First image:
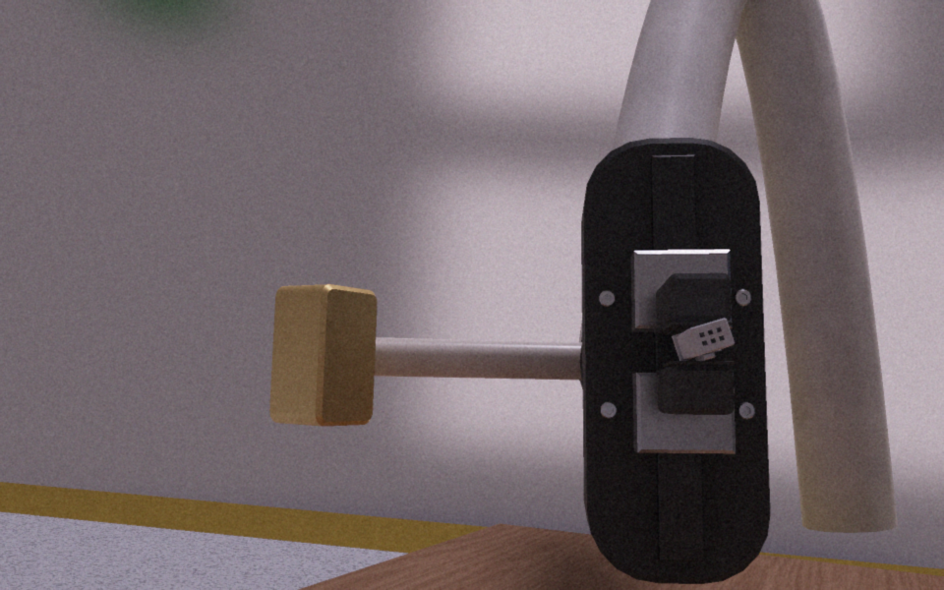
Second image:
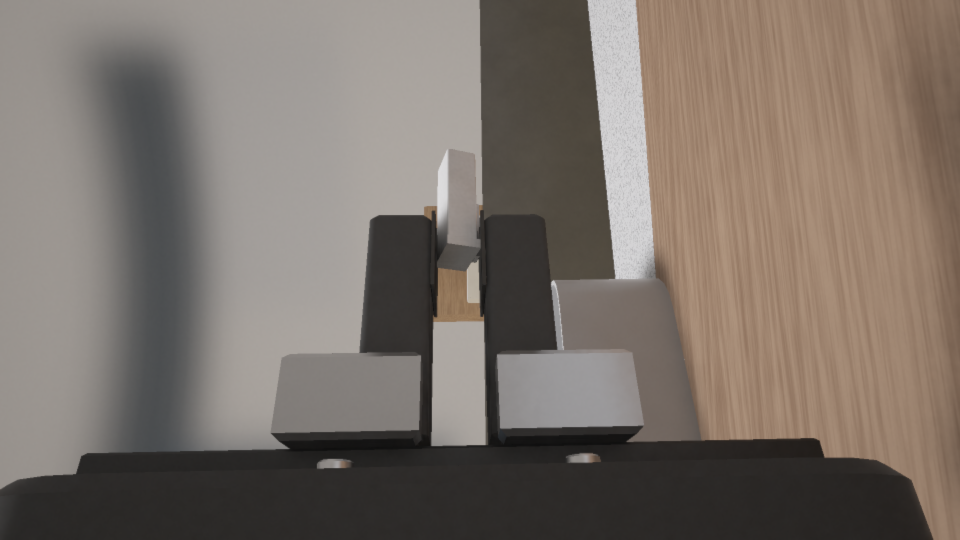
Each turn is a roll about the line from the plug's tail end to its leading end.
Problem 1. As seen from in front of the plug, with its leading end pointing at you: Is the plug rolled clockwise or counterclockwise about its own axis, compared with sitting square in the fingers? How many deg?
Counterclockwise, 17°

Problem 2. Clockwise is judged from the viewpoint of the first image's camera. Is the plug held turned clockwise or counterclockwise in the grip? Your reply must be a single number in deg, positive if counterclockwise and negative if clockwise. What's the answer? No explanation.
+17

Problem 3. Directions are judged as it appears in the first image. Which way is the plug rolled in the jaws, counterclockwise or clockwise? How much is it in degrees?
Counterclockwise, 17°

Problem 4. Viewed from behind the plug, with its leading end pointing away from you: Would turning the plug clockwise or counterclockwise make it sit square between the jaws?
Counterclockwise
